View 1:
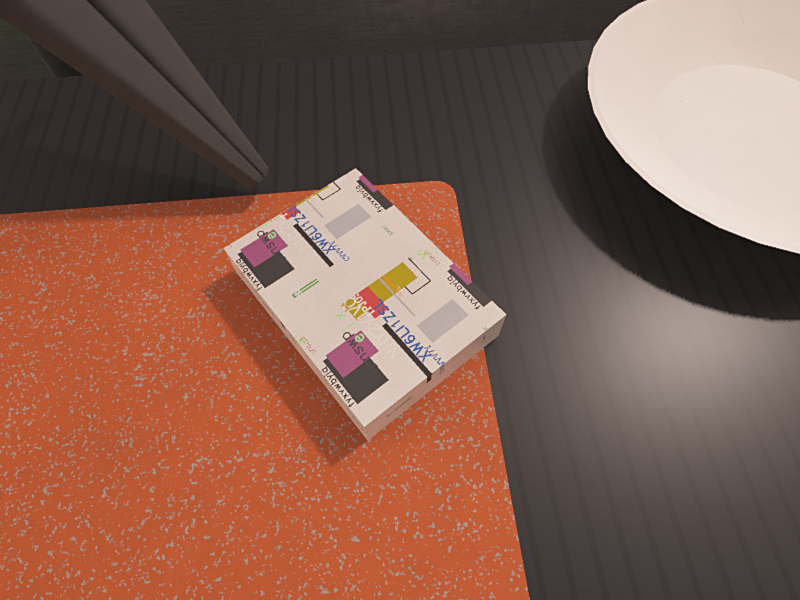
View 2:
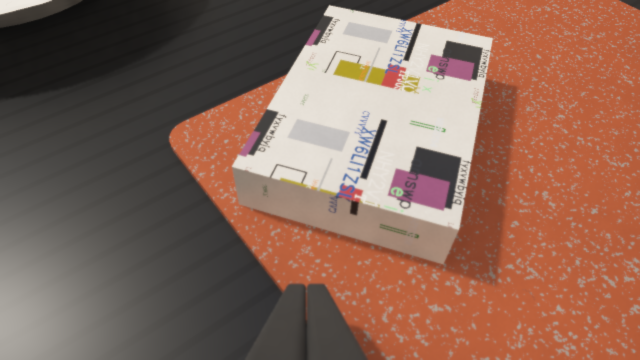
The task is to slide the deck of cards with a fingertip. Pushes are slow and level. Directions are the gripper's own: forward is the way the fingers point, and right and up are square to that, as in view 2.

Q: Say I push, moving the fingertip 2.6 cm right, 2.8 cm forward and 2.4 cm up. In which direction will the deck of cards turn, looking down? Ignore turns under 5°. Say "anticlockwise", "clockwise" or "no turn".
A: anticlockwise
